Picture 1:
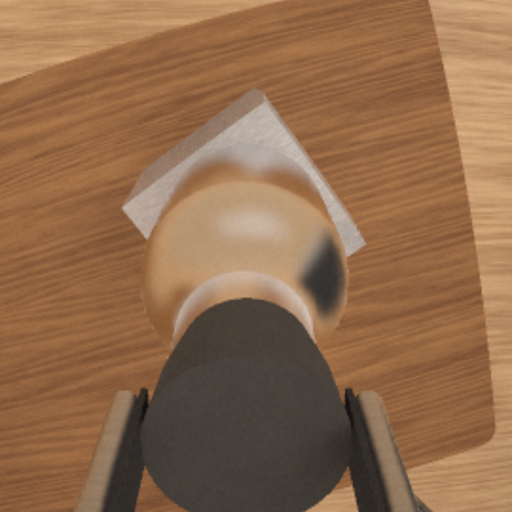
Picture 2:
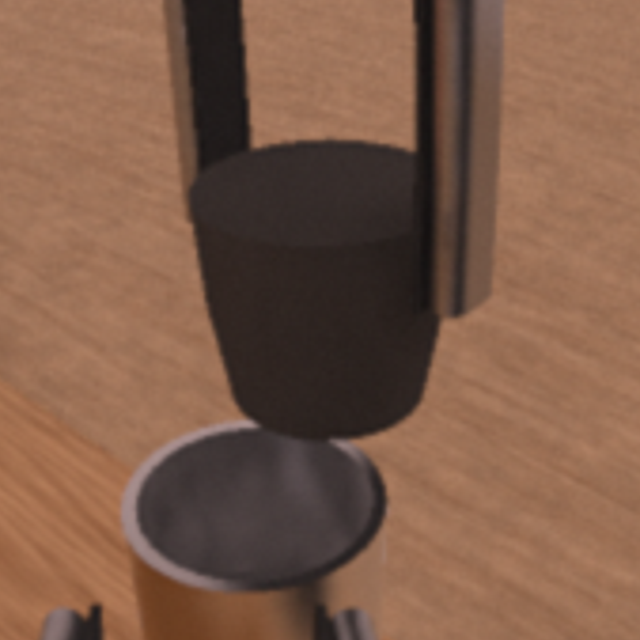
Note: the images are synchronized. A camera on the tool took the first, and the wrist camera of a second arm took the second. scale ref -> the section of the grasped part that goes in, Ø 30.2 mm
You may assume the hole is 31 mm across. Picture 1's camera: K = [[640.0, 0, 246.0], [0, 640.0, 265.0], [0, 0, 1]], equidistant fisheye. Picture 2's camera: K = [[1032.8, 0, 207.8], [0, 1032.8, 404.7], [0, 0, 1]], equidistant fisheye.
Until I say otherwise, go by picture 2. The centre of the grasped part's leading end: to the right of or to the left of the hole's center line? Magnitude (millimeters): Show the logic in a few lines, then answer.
Leading end at [327, 383], hole at [253, 497]
Gap along the axis ≈ 10.5 mm
Pushed straight in, it lands at [328, 446]
Its miss has a component of 77.2 px to the right
Scale that way ≈ 7.47 px/mm
Offset = 77.2 / 7.47 = 10.3 mm
So: Right, 10.3 mm

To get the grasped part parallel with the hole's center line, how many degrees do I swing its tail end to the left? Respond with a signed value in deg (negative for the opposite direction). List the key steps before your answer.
Leading end at [327, 383]
20 mm back along its center line: [324, 247]
If it were straight, that would be at [324, 247]
The difference has a component of 0.0 px to the left
At about 8.21 px/mm, that's 0.0 / 8.21 = 0.0 mm
Its tail end leans asin(0.0 / 20) = 0° that way
So: 0

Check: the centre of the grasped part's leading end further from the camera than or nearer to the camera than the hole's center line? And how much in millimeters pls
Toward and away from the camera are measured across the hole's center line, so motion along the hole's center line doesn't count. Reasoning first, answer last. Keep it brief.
Picture 2: leading end at [327, 383], hole at [253, 497]
Picture 1: leading end at [246, 360], hole at [243, 395]
Let g be the gap along the axis, d the offset away from picture 2's camera, and s the offset to the right in picture 2
s ≈ 10.3 mm
In picture 2 it looks 14.3 mm out along the axis: 0.76 g + 0.64 d - 0.03 s = 14.3
In picture 1 it looks -6.8 mm out along the axis: 0.53 g - 0.62 d - 0.58 s = -6.8
Solving: g = 10.5 mm, d = 10.3 mm
So: Further, 10.3 mm
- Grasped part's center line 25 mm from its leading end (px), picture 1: [246, 437]
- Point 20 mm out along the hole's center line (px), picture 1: [243, 452]
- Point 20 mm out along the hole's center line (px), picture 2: [244, 368]
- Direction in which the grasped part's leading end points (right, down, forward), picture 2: [0.08, 0.82, 0.57]
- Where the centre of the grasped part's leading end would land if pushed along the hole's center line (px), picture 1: [246, 335]

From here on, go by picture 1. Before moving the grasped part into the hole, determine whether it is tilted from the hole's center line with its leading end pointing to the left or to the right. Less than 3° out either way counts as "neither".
neither

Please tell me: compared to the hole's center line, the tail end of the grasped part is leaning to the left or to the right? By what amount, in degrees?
0°
